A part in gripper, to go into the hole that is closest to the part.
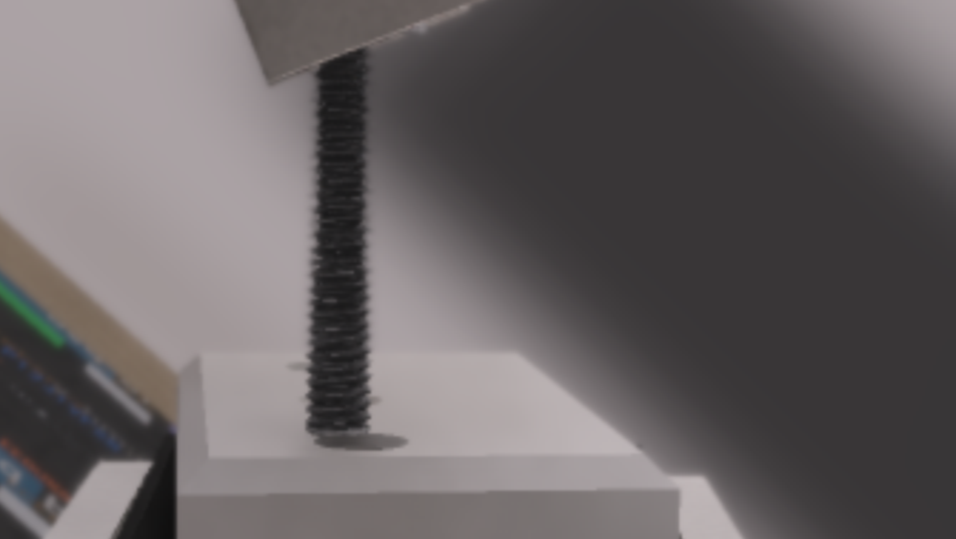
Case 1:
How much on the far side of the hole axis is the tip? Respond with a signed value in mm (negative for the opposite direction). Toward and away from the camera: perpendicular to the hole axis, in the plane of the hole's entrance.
2.8
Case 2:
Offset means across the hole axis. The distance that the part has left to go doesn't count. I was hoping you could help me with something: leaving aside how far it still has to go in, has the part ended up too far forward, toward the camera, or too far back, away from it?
back
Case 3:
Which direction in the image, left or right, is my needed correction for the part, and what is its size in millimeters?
Right, 1.7 mm
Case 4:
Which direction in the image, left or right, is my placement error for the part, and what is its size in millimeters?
Left, 1.7 mm
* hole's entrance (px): [361, 441]
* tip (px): [338, 431]
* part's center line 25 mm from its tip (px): [341, 88]
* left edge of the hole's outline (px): [324, 441]
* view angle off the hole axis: 79.5°
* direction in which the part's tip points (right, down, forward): [-0.02, 1.00, 0.06]
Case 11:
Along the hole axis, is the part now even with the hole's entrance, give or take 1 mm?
yes
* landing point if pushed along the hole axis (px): [338, 434]
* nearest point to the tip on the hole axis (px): [361, 438]
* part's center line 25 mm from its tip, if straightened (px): [343, 88]
